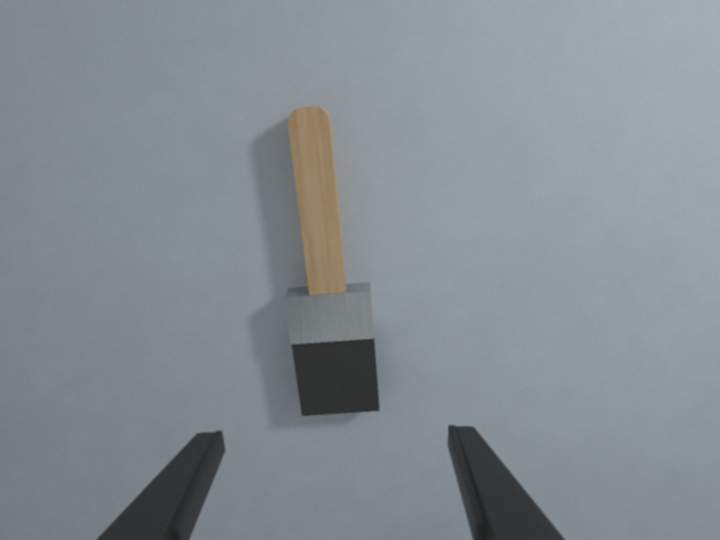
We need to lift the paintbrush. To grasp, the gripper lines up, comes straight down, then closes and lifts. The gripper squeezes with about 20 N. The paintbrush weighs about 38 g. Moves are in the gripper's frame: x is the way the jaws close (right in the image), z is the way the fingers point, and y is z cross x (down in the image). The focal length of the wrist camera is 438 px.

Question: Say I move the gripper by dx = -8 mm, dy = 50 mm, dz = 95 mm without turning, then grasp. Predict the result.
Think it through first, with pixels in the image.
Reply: Open fingertips: [271, 395] and [396, 392]
Their height above the table: 7 mm
Way in: clear.
The fingers overlap it by 5 mm from their tips.
Width at the pads: 42 mm
Once gripped, the pads press on it head-on.
Weight: about 38 g
Center of mass: [329, 298], 57 mm horizontally from the middle of where it's gripped
The pads can hold that.
Answer: It's held firmly, and lifts cleanly.

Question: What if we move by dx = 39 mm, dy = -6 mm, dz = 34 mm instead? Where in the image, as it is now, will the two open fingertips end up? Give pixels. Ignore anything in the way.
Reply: [352, 362] and [535, 358]

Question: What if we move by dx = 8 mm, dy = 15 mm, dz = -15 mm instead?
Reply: [244, 517] and [483, 511]

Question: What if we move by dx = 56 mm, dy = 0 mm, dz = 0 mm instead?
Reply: [405, 435] and [630, 430]

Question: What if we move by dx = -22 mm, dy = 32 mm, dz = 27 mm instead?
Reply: [200, 458] and [375, 454]
